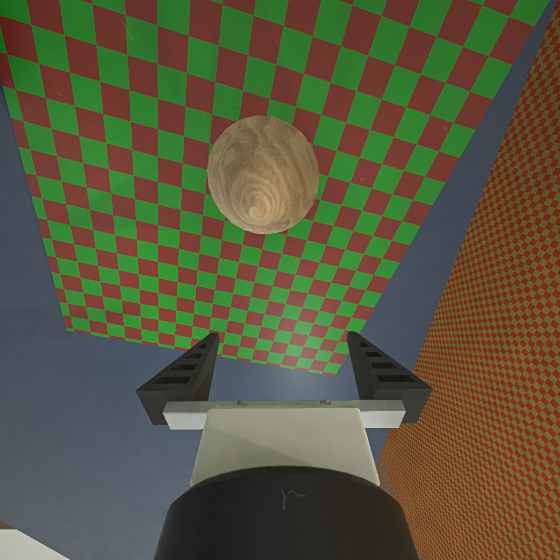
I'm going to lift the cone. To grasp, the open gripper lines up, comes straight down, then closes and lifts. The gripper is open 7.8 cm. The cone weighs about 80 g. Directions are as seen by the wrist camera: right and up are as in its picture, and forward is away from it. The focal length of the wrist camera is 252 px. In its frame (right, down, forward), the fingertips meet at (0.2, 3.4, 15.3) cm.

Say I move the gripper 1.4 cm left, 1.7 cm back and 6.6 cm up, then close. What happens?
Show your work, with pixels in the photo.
Open fingertips: (185, 221) and (328, 219)
Their height above the table: 5.9 cm
Way in: clear.
The fingers overlap it by 0.8 cm from their tips.
They meet a corner or a slope.
That's too steep for friction to hold.
Answer: It slips out as the fingers close.

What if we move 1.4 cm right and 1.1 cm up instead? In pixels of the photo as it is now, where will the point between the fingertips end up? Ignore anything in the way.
(305, 318)

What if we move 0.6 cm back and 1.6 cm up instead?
(283, 311)

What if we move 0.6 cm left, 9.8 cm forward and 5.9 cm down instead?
(275, 373)

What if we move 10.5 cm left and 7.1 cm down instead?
(110, 452)

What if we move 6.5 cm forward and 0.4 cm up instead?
(282, 315)

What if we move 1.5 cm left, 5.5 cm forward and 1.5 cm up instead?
(264, 303)

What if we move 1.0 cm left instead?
(266, 335)

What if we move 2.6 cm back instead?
(283, 346)
